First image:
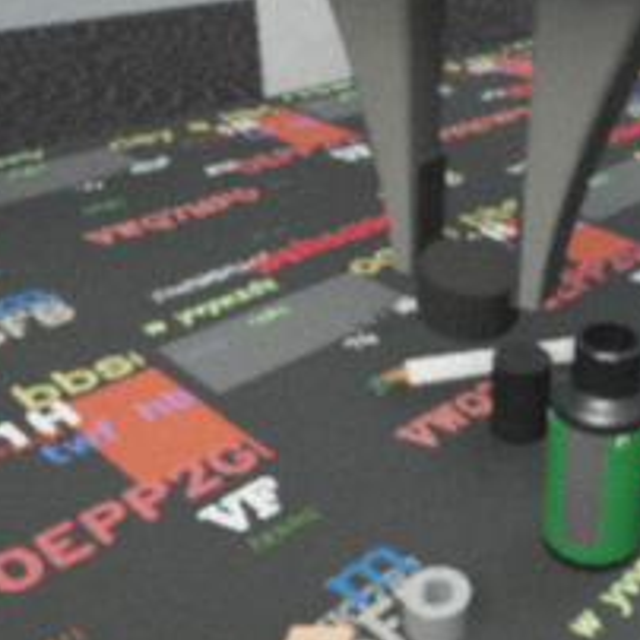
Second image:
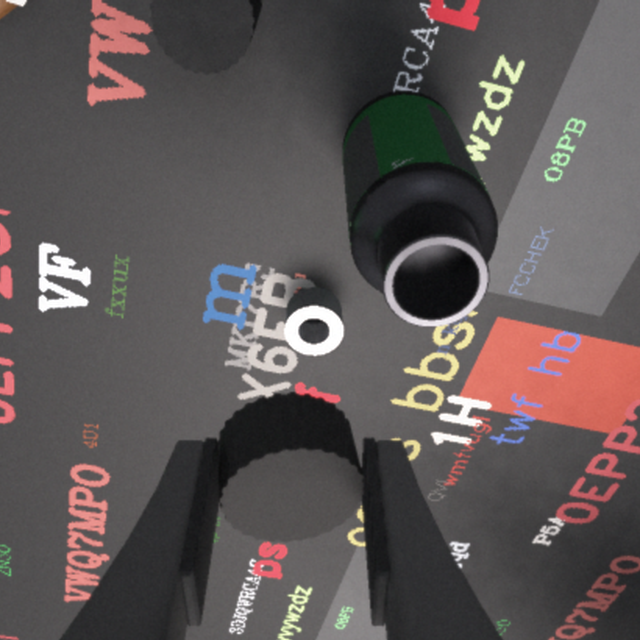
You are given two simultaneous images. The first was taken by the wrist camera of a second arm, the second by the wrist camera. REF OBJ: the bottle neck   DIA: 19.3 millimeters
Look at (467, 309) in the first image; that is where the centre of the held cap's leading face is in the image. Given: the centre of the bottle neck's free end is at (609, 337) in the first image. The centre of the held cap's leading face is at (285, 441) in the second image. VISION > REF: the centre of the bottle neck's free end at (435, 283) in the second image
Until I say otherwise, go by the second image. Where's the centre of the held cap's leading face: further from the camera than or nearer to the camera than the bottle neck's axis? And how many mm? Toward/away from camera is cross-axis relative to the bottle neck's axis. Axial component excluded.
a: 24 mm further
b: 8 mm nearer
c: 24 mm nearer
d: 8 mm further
a
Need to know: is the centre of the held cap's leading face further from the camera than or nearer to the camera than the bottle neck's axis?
further
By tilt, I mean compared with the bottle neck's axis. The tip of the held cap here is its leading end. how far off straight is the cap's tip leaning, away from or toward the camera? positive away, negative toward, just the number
-5°
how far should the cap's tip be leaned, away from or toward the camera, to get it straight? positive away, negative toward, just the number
+5°
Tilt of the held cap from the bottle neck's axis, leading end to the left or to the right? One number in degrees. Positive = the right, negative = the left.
-8
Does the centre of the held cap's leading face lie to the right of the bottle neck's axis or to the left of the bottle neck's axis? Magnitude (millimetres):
left, 30 mm
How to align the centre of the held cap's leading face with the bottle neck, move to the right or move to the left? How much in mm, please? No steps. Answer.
right, 30 mm
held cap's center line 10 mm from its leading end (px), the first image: (471, 276)
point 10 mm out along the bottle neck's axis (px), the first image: (612, 304)
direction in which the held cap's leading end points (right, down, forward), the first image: [-0.15, 0.82, 0.55]
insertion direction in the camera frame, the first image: [-0.05, 0.89, 0.45]
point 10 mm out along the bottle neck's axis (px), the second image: (444, 314)
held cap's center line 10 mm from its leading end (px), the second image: (291, 483)
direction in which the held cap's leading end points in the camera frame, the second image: [-0.14, -0.65, 0.75]
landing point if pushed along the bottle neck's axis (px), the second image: (287, 397)
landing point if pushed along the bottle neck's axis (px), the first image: (467, 355)
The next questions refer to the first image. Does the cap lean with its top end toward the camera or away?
toward
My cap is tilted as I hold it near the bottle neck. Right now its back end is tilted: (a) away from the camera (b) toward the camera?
b
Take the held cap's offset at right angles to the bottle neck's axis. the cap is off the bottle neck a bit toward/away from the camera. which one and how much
toward, 12 mm
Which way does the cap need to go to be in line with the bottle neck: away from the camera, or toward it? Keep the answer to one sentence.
It needs to go away from the camera.
